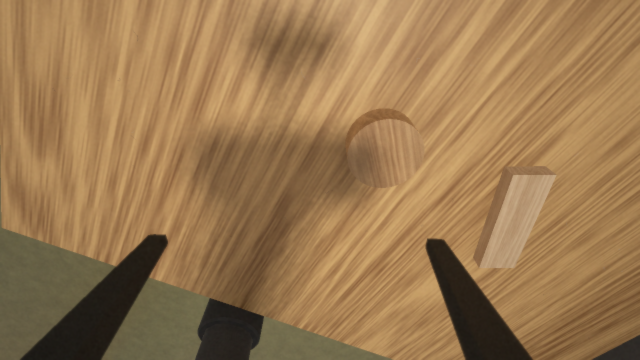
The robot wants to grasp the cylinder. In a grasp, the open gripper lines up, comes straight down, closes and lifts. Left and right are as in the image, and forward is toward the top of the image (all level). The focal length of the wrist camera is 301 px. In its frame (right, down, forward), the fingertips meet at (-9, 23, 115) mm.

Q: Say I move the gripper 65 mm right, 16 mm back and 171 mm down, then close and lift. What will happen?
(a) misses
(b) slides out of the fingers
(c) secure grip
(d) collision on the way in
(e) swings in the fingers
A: b

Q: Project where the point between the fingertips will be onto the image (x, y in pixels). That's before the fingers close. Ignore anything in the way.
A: (386, 121)

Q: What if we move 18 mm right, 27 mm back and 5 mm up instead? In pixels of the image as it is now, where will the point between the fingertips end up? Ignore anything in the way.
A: (342, 296)

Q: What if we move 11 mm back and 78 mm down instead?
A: (307, 167)

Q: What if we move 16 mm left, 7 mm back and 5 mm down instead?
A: (258, 245)

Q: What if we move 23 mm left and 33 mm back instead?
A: (247, 296)
